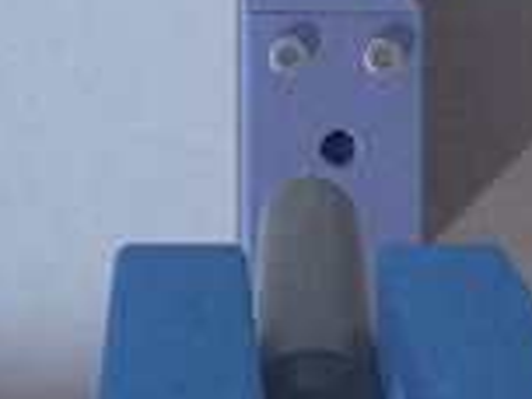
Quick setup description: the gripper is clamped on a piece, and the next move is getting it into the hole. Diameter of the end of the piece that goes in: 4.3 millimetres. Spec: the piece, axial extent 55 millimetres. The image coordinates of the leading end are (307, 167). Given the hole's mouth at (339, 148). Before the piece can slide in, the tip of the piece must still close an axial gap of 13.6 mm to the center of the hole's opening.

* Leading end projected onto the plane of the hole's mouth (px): (299, 130)
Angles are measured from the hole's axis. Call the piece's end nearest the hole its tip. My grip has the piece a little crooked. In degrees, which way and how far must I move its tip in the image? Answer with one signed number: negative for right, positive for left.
3°
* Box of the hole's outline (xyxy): [322, 131, 357, 166]
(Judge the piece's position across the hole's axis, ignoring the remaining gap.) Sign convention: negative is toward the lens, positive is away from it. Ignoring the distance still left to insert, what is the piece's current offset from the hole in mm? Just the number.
-3.5
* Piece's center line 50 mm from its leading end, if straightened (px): (351, 388)
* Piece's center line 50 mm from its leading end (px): (316, 393)
